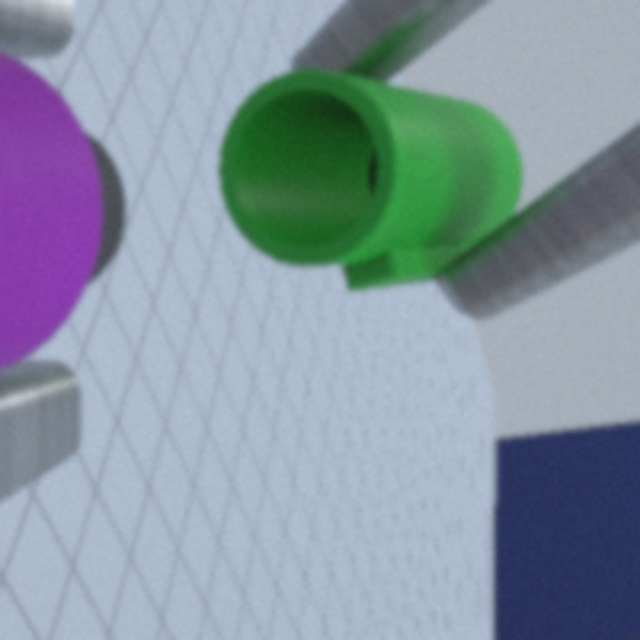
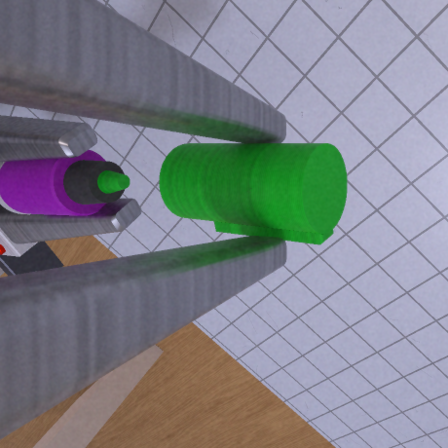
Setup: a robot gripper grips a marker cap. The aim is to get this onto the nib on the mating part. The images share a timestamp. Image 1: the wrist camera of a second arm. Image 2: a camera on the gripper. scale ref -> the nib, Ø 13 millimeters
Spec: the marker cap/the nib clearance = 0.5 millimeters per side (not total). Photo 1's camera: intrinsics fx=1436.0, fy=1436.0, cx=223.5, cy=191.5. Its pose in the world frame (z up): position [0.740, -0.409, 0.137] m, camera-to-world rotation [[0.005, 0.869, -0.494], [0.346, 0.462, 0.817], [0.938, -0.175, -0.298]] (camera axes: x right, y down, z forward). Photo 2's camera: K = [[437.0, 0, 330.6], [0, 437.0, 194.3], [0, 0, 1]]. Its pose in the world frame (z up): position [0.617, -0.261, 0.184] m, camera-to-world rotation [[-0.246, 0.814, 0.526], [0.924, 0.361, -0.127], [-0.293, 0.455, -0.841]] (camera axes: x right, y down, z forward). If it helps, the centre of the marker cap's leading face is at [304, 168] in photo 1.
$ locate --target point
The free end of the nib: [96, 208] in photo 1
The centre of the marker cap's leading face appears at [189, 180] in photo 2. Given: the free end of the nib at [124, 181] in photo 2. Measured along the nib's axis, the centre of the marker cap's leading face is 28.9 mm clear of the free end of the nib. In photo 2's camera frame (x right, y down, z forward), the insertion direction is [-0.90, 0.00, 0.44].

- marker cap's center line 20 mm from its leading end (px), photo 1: [388, 173]
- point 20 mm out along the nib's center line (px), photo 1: [213, 205]
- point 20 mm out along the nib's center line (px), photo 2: [178, 181]
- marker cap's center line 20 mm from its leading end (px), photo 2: [256, 184]
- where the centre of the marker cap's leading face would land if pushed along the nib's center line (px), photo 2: [105, 182]
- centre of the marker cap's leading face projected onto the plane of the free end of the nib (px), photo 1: [155, 161]

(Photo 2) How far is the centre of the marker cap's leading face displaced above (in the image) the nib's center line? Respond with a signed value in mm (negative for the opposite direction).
0.0

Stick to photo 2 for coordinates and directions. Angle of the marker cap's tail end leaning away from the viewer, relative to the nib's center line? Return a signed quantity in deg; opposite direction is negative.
-3

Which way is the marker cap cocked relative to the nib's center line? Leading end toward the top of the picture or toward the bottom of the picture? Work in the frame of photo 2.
up

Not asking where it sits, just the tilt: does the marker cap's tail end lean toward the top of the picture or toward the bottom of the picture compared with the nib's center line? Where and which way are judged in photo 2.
down

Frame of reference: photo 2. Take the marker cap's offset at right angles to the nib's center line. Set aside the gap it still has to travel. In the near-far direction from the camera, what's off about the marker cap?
It's too near the camera.

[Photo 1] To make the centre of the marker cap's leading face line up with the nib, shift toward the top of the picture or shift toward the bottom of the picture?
down
